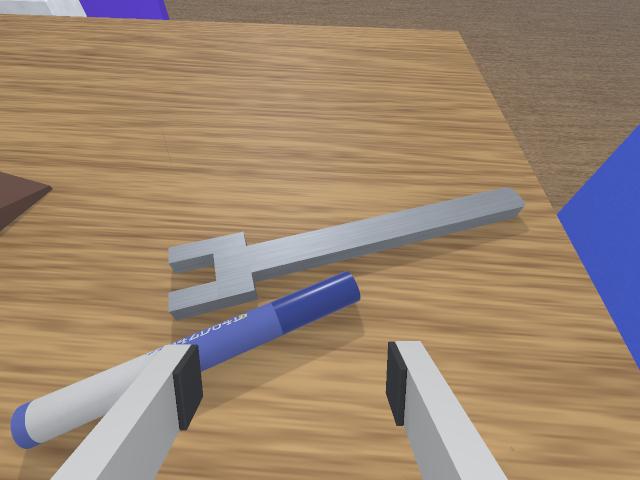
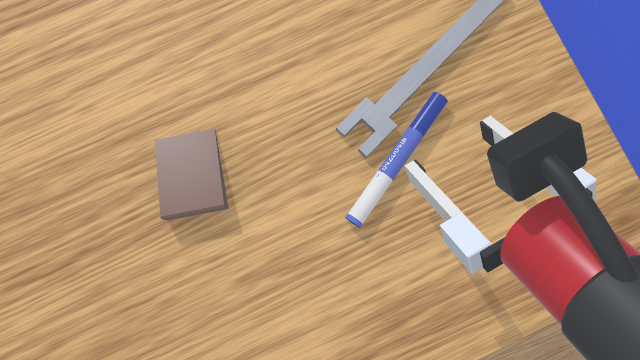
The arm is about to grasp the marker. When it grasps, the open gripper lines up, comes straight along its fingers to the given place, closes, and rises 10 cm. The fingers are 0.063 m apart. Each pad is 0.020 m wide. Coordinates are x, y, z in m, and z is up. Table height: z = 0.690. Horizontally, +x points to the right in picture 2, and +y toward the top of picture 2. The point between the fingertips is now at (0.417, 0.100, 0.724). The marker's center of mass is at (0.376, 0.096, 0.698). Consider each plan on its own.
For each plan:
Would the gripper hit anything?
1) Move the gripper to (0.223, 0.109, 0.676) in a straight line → Yes.
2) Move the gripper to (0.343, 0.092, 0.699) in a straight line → Yes.
